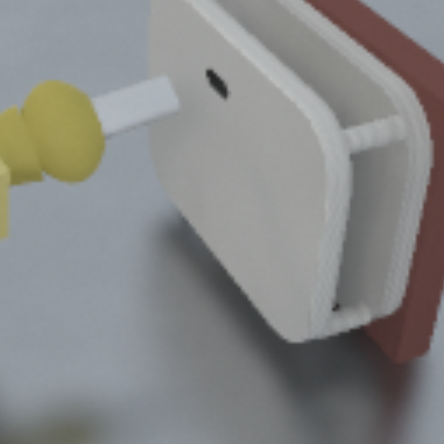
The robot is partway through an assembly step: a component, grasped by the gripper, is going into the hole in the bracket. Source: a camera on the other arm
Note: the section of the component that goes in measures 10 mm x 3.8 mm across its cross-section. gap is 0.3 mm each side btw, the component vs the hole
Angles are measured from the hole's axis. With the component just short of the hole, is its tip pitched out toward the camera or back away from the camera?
Out toward the camera

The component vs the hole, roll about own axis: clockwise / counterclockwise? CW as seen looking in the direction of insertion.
clockwise

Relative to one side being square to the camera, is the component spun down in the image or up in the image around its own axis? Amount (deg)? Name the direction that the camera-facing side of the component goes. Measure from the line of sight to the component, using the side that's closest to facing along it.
Hard to tell from this view: probably between 55° up and 17° up. I'd look again from closer, or from another side.

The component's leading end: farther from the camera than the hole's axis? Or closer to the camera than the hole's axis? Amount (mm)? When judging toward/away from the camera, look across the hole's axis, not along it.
0 mm

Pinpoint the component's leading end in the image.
(172, 93)

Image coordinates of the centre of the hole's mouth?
(217, 83)

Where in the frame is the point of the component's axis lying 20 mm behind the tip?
(90, 121)

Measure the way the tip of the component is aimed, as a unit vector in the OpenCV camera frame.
[0.94, -0.33, 0.12]

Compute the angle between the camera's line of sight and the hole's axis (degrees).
65

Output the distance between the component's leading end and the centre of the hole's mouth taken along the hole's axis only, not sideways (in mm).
11

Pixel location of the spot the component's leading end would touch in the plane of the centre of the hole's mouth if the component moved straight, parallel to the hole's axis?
(217, 83)

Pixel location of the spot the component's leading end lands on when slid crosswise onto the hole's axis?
(172, 94)

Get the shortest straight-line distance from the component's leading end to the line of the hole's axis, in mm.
0
